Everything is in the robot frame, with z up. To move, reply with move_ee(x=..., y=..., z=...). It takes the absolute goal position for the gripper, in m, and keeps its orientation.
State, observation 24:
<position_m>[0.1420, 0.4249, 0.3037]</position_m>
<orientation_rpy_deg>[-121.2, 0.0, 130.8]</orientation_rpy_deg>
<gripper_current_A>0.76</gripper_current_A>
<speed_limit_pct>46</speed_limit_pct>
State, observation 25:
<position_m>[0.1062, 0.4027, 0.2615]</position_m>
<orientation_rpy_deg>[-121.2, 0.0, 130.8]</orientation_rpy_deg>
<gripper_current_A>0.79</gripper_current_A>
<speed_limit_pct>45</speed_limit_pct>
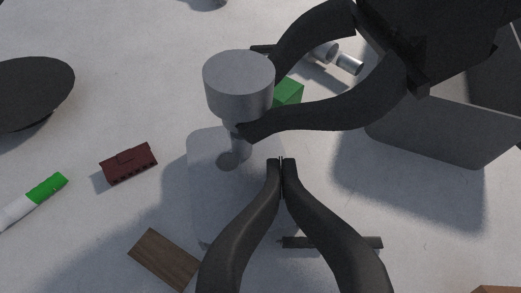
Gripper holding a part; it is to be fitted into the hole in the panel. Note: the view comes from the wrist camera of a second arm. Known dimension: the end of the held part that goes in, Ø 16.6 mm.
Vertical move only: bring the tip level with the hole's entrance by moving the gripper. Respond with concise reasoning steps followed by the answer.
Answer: Now at [0.1062, 0.4027, 0.2615]
Move by [0.0000, 0.0000, -0.0002]
x: 0.1062 + 0.0000 = 0.1062
y: 0.4027 + 0.0000 = 0.4027
z: 0.2615 - 0.0002 = 0.2613
So: move_ee(x=0.1062, y=0.4027, z=0.2613)
